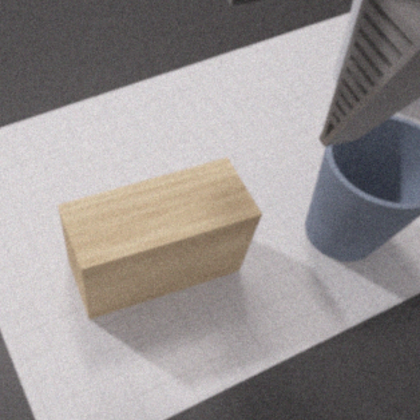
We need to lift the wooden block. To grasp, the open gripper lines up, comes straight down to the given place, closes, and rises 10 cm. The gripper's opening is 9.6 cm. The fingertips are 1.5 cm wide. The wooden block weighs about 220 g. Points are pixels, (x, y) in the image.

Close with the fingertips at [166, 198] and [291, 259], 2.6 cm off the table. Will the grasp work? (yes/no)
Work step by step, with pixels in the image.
Way in: clear.
The fingers overlap it by 4.1 cm from their tips.
They meet a corner or a slope.
That's too steep for friction to hold.
Answer: no
